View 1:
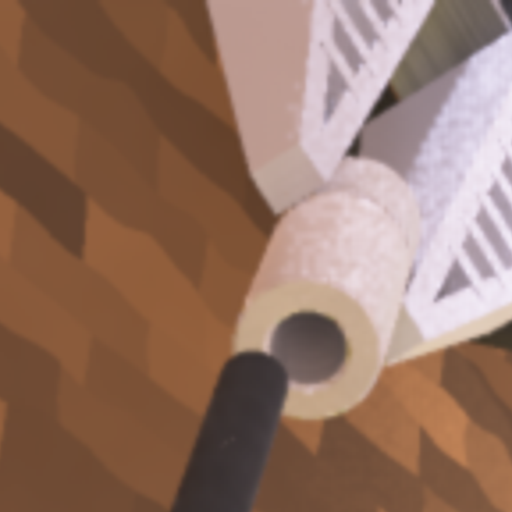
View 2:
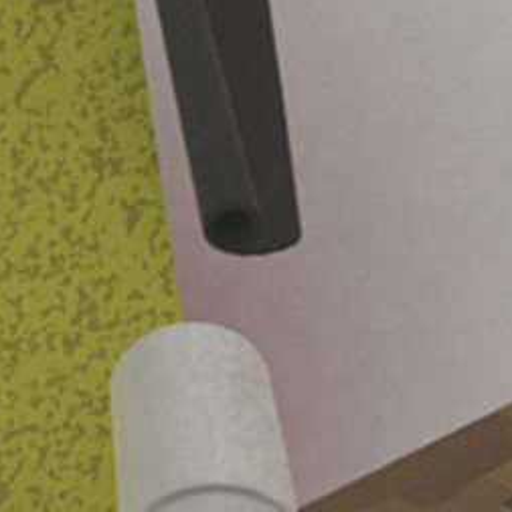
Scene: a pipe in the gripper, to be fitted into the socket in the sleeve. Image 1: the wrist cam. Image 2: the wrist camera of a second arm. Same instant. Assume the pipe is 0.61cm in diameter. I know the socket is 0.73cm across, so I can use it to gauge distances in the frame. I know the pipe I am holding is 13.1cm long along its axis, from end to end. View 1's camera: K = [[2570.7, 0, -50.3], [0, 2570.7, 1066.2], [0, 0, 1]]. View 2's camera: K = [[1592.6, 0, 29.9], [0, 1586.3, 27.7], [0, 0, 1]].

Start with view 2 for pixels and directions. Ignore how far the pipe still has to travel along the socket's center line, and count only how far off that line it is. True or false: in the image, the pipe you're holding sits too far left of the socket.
False
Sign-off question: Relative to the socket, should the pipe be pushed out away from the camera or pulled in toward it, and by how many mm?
Out away from the camera, 1 mm
